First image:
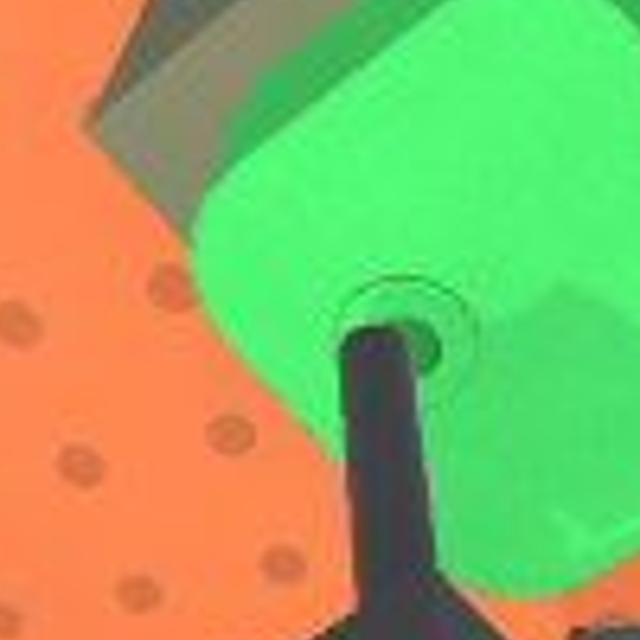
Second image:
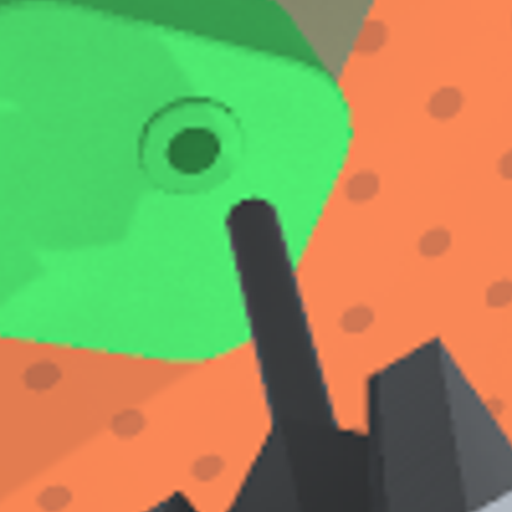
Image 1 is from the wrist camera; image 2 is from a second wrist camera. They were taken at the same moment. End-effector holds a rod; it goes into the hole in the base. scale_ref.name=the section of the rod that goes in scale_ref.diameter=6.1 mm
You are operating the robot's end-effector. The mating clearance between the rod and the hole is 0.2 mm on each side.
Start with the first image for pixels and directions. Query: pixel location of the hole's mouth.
[405, 349]
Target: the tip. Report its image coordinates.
[373, 353]
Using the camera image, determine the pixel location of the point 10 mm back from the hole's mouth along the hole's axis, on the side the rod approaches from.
[398, 406]
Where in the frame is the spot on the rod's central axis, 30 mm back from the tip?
[396, 571]
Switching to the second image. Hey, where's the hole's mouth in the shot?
[193, 150]
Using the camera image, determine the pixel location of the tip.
[251, 217]
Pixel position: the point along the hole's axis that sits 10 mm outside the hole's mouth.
[213, 194]
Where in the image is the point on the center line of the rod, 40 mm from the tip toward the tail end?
[315, 466]
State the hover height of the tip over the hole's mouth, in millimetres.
10.6 mm
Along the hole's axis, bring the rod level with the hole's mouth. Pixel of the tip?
[228, 171]
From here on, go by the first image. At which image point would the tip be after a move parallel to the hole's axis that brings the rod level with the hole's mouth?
[382, 294]
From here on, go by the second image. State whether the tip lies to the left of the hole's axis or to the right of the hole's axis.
Right
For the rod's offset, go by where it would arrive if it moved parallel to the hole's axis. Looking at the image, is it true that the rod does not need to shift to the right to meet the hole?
Yes
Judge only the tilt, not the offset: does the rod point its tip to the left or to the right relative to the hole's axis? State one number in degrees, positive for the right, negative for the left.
+7
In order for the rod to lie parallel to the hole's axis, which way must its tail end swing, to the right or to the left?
Right
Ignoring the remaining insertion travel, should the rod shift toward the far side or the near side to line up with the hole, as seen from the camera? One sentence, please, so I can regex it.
It should shift toward the near side.
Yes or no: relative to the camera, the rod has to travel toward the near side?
Yes
